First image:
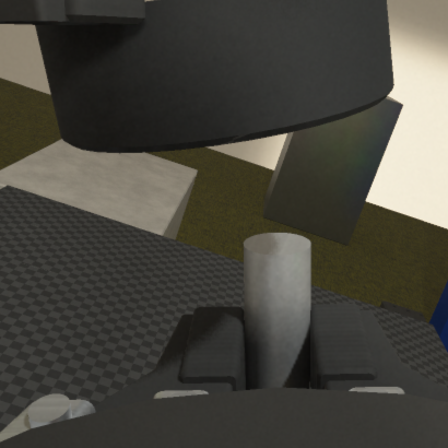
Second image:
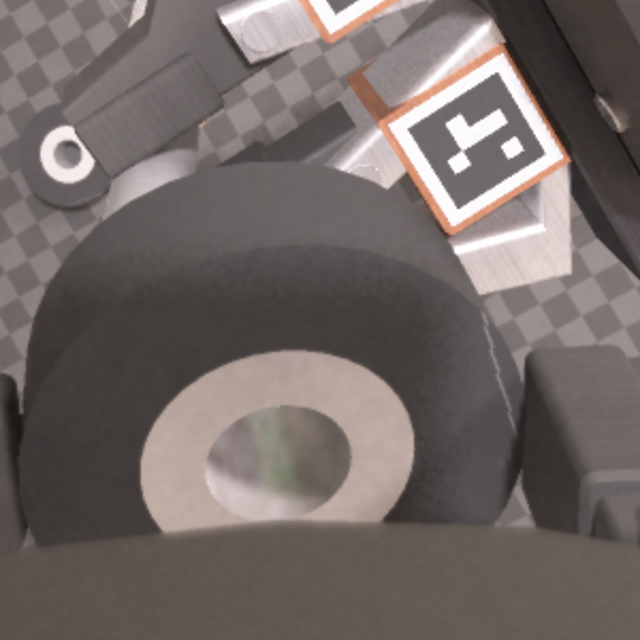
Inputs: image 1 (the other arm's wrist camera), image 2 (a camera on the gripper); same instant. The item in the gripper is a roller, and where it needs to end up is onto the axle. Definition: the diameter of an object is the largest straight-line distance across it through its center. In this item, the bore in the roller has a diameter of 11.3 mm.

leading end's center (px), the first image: (229, 110)
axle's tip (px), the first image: (277, 243)
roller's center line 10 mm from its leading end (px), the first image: (216, 27)
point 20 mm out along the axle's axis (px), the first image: (276, 105)
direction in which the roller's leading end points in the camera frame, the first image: [0.14, 0.96, 0.24]
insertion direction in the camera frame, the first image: [0.01, 0.98, 0.18]
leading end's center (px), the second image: (255, 356)
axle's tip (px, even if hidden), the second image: (142, 249)
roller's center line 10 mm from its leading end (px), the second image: (272, 435)
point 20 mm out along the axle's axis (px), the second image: (125, 356)
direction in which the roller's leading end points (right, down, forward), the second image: [-0.12, -0.39, 0.91]
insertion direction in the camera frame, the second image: [0.00, -0.31, 0.95]
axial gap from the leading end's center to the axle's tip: 20.5 mm
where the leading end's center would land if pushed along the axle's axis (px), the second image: (252, 247)
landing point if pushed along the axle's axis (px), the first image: (232, 269)
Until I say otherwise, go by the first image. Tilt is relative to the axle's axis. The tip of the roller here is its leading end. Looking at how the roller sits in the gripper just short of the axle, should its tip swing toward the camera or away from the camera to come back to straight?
Its tip should swing 3° toward the camera.
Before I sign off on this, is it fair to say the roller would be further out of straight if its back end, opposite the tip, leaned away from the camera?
No
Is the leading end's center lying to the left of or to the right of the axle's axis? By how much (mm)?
6.1 mm left
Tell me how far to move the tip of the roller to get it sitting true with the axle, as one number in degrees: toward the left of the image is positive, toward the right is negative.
8°
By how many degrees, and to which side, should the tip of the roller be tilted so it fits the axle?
8° to the left
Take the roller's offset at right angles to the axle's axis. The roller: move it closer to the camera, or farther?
Farther
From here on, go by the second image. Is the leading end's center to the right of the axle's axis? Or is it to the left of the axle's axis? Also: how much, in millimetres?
11.4 mm right
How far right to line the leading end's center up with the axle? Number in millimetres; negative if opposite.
-11.4
